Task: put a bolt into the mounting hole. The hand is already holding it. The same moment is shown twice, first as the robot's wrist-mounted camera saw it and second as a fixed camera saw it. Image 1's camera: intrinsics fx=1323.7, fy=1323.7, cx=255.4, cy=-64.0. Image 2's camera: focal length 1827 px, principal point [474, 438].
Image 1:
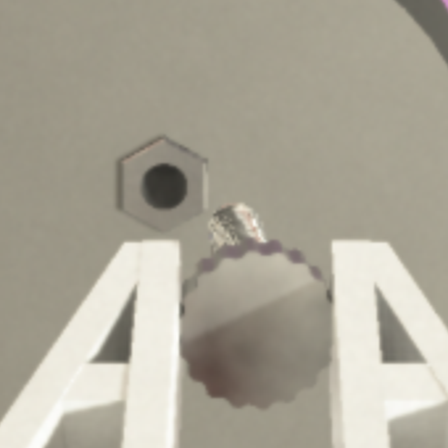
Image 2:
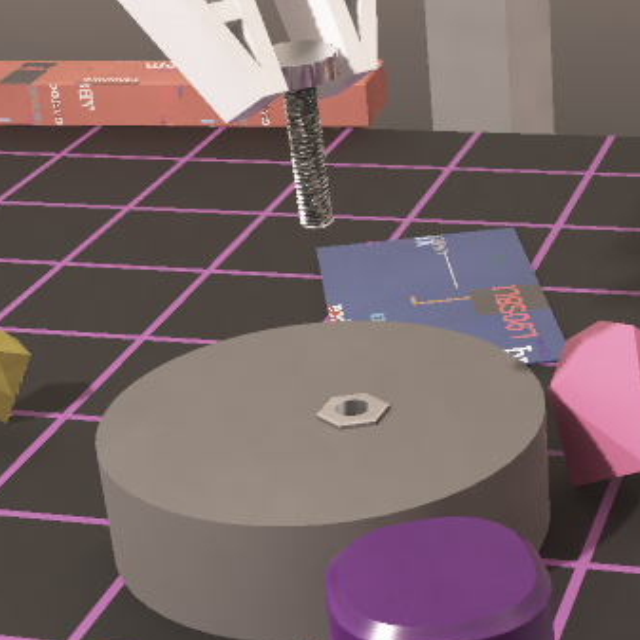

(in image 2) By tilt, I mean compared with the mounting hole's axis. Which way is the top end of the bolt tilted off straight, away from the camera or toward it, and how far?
Toward the camera, 2 degrees
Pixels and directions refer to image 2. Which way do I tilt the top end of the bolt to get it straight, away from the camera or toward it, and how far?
Away from the camera, 2 degrees
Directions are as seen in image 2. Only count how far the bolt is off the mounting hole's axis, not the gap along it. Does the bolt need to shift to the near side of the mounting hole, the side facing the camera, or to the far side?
far
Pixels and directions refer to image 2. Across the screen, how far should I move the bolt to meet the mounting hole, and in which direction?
3.1 mm to the right
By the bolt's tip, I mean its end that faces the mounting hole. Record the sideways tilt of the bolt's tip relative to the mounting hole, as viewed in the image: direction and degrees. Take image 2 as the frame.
Right, 2°
